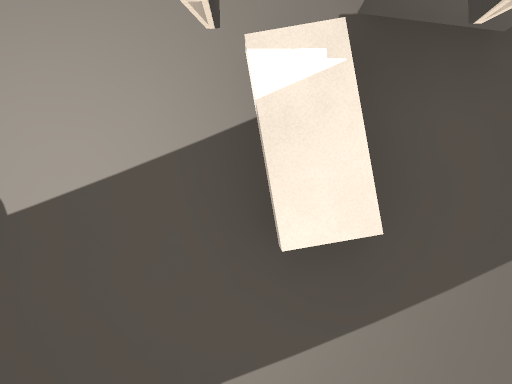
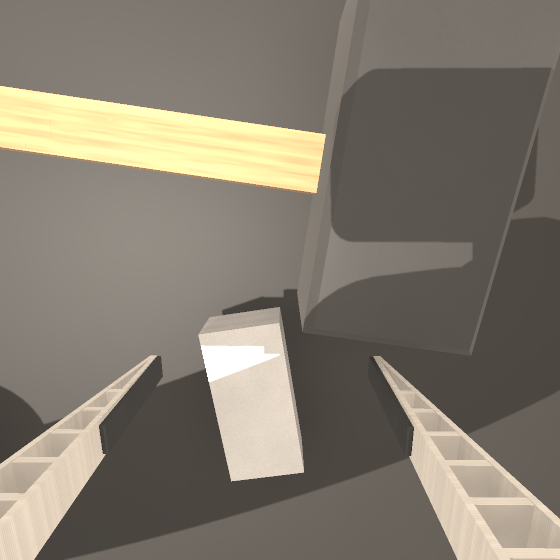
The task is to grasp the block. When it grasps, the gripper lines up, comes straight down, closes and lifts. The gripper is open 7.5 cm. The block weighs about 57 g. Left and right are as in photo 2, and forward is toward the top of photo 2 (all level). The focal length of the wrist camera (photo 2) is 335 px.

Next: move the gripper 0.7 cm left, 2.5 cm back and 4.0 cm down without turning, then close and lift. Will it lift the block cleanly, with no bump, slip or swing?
Yes.
